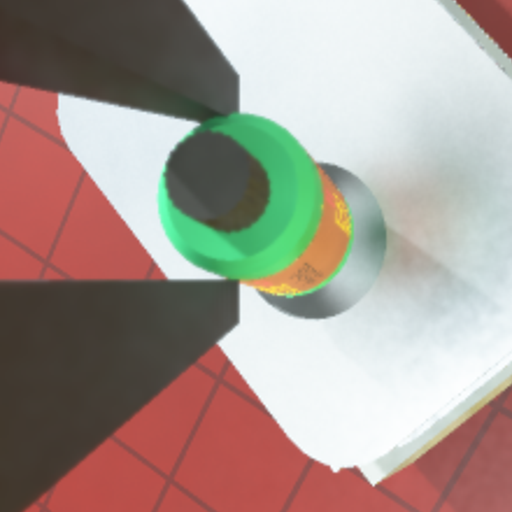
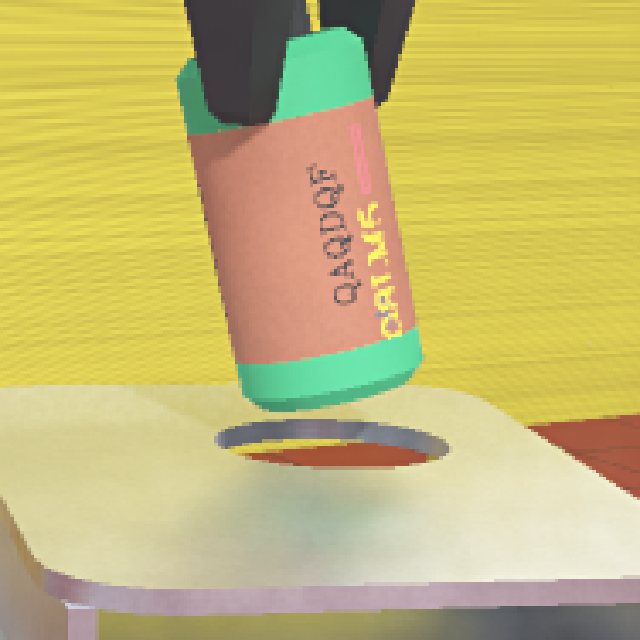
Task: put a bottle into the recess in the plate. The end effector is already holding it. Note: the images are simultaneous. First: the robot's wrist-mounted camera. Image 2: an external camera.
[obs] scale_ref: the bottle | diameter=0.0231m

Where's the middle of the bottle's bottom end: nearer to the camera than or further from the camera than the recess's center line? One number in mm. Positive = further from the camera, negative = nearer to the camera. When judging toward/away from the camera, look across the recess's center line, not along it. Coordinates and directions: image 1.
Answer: 0.9

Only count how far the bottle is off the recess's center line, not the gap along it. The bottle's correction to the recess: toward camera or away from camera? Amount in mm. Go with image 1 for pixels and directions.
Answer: Toward camera, 0.9 mm.

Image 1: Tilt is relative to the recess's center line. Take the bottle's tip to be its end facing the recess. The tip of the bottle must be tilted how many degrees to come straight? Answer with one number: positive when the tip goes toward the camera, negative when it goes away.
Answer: +12°

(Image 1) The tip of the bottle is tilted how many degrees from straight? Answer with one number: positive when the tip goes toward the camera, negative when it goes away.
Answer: -12°
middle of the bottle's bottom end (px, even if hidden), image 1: [292, 234]
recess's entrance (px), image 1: [311, 241]
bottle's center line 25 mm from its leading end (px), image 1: [261, 212]
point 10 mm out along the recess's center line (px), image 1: [289, 239]
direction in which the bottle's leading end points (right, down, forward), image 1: [0.26, 0.02, 0.97]
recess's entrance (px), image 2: [332, 442]
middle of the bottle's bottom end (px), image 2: [336, 391]
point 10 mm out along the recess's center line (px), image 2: [335, 364]
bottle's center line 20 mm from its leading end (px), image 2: [304, 233]
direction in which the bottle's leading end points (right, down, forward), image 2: [0.20, 0.95, 0.25]
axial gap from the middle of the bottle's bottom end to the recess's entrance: 6.8 mm
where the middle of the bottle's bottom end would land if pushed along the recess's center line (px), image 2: [333, 445]
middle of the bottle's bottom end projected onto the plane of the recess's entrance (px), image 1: [307, 235]
